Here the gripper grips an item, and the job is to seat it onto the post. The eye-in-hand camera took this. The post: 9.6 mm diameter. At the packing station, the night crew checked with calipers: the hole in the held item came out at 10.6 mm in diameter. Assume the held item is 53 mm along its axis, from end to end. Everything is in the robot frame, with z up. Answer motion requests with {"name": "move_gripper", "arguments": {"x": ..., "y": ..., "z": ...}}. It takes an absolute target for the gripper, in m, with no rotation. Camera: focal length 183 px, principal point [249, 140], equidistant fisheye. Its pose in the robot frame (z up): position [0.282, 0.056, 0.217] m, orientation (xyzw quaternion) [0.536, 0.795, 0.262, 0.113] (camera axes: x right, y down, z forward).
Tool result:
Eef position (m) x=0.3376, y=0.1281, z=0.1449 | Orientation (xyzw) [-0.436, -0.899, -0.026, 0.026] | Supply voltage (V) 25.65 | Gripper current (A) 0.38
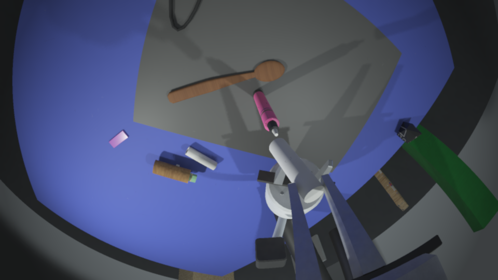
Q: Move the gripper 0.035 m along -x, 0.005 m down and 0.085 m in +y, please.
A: {"name": "move_gripper", "arguments": {"x": 0.3026, "y": 0.2131, "z": 0.1399}}
